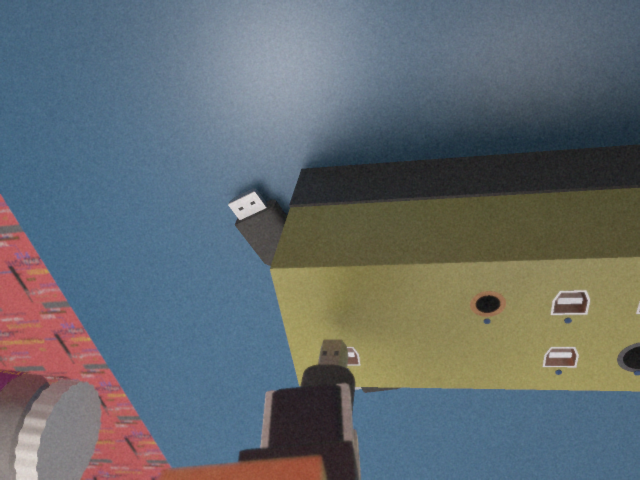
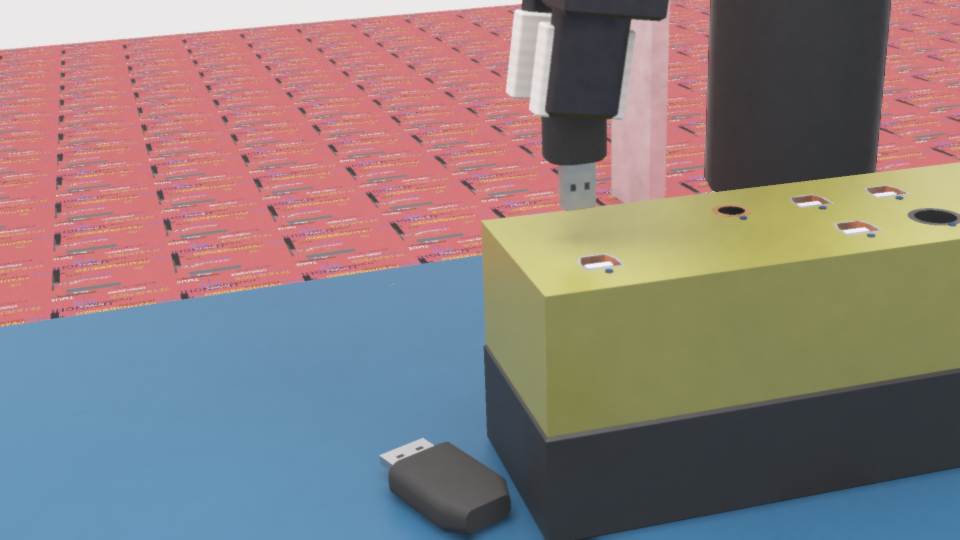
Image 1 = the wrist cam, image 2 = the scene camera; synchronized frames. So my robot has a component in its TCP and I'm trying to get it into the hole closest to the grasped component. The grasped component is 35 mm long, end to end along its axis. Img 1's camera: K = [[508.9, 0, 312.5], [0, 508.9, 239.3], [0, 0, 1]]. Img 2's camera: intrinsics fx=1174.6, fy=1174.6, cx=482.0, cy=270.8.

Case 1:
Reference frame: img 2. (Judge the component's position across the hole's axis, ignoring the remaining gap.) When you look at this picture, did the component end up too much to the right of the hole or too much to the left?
left
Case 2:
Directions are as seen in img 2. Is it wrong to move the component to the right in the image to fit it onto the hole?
No
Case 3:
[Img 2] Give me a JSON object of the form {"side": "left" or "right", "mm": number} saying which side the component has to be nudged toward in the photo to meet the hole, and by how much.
{"side": "right", "mm": 6}
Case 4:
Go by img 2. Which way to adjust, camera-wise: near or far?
Near.
